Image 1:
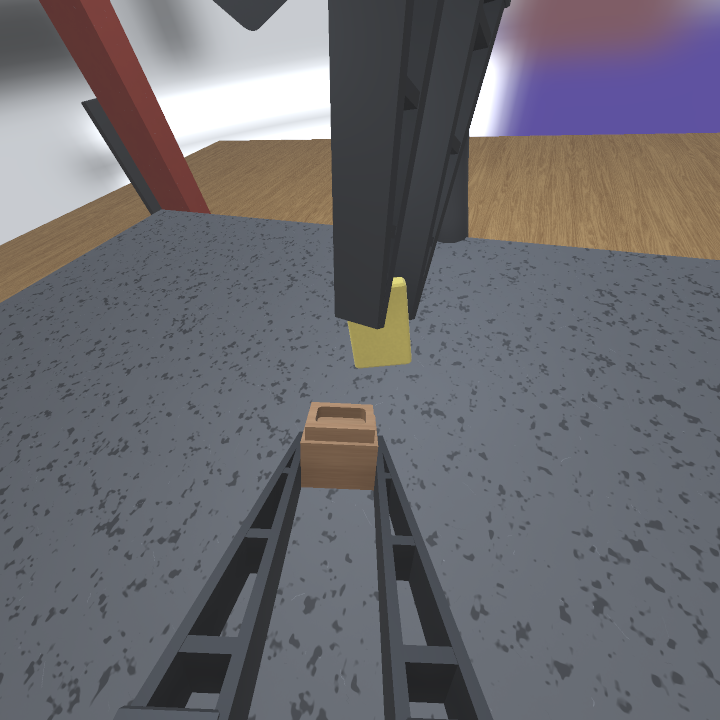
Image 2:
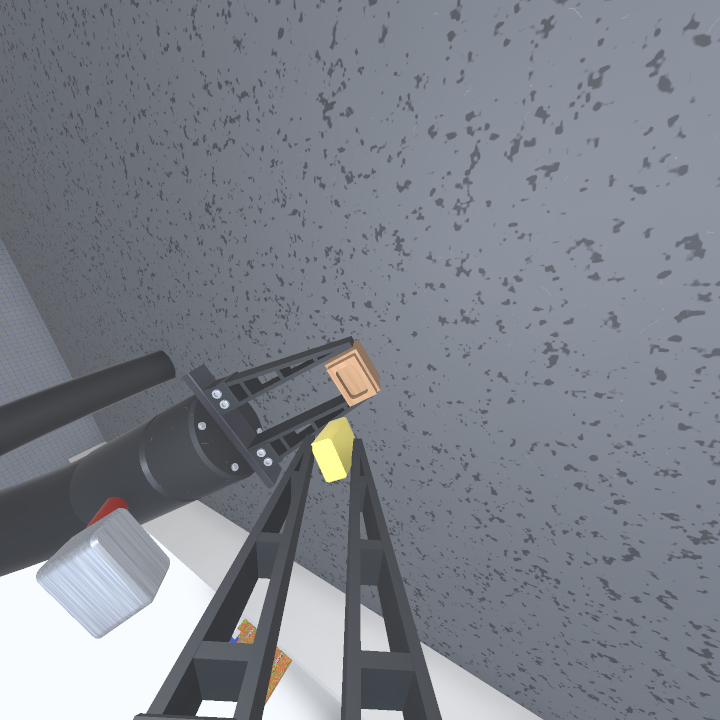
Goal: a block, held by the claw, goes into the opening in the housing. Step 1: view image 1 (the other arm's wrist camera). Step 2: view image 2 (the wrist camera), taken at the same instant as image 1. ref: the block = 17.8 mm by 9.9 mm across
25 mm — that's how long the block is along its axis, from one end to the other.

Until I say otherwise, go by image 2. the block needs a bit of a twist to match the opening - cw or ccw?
ccw

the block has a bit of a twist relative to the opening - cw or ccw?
cw

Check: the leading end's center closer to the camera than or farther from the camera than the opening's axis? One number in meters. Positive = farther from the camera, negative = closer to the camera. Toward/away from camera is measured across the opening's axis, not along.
0.0161

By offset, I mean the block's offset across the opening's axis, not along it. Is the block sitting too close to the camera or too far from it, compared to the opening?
Too far

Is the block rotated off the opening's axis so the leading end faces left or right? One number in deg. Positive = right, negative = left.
10

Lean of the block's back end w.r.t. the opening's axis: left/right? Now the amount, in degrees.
left, 10°

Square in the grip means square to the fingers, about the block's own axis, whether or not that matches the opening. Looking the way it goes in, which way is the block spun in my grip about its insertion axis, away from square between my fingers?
Counterclockwise

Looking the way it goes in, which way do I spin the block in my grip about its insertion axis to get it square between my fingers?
Clockwise

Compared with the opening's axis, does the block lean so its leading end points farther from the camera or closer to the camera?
farther

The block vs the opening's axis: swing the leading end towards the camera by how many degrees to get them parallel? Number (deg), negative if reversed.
6
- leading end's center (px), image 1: (383, 360)
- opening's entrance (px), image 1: (341, 414)
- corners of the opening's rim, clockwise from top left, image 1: (318, 406), (365, 408), (366, 424), (314, 422)
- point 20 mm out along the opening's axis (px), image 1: (343, 368)
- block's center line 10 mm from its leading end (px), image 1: (379, 331)
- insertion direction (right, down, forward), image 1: [-0.05, 0.92, 0.38]
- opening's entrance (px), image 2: (351, 382)
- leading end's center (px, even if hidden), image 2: (344, 435)
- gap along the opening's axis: 0.0277 m
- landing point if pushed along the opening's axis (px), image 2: (349, 407)
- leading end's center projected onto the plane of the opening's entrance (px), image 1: (376, 431)

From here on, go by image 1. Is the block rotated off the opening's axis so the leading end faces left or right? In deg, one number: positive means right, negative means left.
11
